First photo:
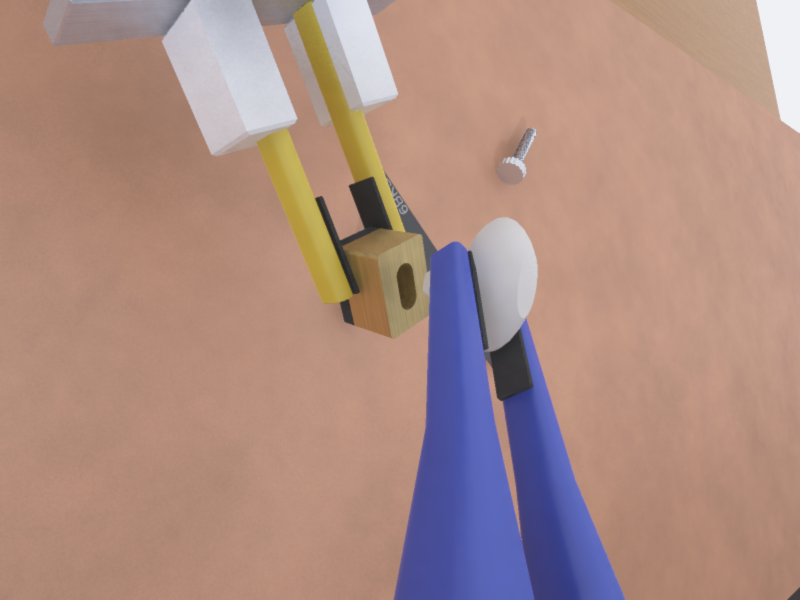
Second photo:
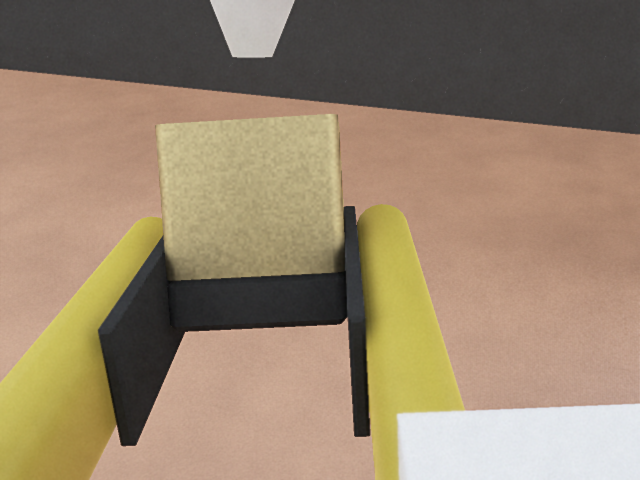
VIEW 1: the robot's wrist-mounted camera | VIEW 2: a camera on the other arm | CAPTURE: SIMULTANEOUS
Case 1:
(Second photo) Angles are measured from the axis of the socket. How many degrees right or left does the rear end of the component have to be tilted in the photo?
4° left.
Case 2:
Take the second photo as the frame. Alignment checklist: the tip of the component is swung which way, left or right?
left
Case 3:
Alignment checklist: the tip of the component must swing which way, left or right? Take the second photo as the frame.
right
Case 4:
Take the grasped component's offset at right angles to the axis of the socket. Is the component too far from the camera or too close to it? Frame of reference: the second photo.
Too close to the camera, by 3 mm.
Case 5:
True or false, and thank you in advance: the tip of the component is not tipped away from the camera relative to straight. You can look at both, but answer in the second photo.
False
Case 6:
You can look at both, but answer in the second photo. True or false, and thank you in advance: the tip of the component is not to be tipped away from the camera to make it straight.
True
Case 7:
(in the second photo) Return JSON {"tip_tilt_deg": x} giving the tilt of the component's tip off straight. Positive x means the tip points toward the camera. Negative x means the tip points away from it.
{"tip_tilt_deg": -13}
